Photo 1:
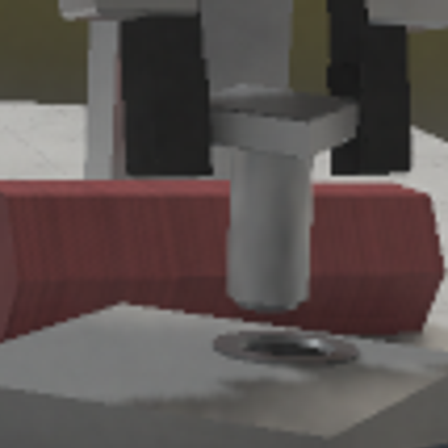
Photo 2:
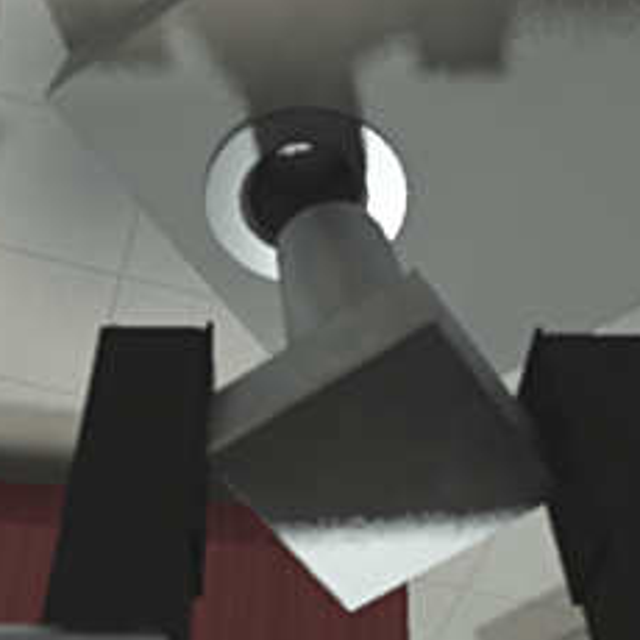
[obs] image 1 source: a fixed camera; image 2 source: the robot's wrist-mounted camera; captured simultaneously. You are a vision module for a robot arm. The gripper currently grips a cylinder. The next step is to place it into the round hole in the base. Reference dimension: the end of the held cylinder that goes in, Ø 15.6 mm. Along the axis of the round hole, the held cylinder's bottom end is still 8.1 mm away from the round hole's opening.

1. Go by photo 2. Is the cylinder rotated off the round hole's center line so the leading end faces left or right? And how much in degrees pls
4° left
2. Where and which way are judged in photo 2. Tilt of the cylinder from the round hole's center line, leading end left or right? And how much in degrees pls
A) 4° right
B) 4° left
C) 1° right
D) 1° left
B
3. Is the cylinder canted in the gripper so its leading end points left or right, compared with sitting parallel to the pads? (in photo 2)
Left
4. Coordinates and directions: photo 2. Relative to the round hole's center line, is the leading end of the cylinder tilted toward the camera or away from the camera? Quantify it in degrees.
3° away
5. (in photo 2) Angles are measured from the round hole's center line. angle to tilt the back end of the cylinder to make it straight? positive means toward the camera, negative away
-3°
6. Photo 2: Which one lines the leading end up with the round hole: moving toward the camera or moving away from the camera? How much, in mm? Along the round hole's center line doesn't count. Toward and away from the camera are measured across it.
2.6 mm toward
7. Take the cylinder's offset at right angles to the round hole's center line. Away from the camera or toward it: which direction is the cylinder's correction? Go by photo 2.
Toward the camera.
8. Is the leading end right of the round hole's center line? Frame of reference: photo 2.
Yes
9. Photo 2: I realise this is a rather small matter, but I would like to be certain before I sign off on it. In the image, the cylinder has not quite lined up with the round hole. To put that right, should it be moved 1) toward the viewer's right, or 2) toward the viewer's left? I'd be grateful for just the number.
2
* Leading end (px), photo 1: (267, 304)
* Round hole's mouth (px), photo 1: (286, 345)
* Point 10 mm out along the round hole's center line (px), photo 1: (288, 296)
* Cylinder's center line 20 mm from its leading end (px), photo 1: (270, 204)
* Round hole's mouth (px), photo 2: (304, 200)
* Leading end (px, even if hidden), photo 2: (331, 245)
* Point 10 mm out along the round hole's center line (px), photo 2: (307, 239)
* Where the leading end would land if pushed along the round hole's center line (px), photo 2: (327, 213)
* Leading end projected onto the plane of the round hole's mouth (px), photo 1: (265, 344)
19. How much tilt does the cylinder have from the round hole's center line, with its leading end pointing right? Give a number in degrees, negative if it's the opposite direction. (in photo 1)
1
